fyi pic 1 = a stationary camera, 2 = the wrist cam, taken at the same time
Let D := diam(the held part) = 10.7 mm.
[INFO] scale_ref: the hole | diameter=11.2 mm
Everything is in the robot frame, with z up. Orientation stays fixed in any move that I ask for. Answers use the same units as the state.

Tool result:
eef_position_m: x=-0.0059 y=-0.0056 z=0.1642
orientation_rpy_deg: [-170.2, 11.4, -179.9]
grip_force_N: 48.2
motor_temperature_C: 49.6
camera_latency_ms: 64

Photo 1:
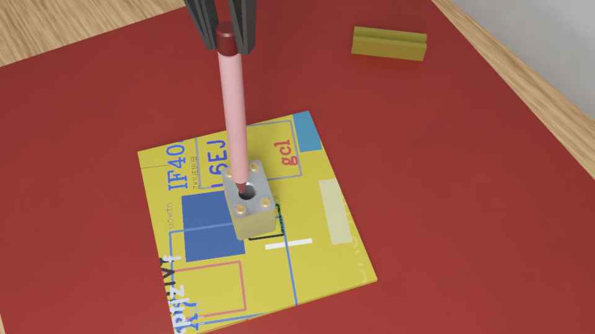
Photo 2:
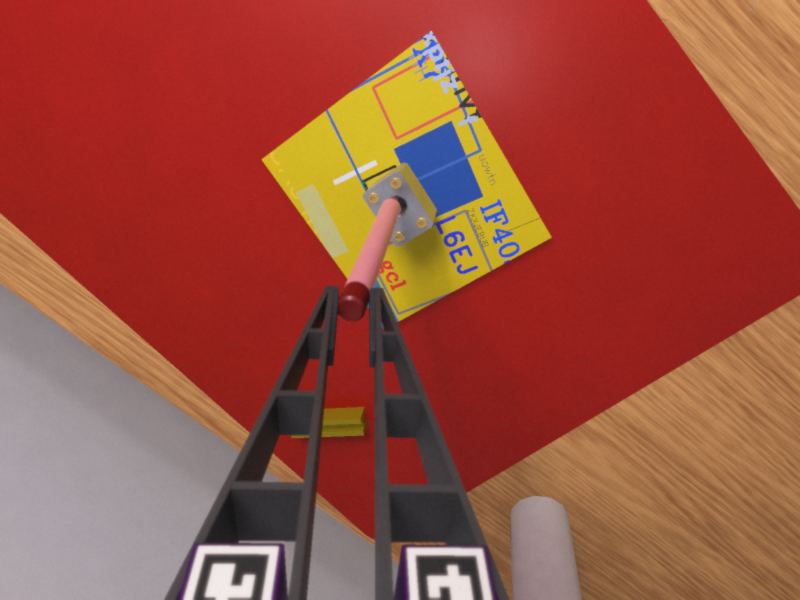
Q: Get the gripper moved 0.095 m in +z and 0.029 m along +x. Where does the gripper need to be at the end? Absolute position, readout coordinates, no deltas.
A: x=0.0231 y=-0.0056 z=0.2592
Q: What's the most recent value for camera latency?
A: 64 ms
